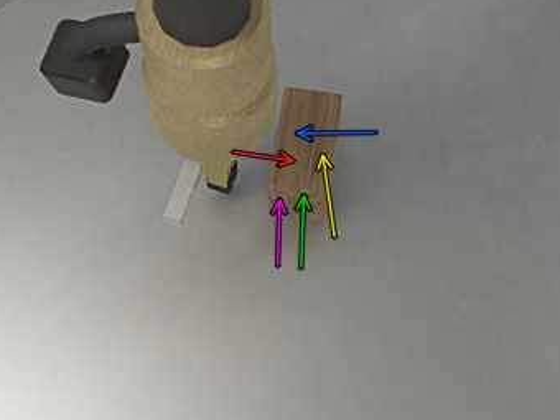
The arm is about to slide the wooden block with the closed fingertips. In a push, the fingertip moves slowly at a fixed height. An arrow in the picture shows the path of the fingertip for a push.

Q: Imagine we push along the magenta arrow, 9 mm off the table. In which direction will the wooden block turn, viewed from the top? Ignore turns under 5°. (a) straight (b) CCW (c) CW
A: c
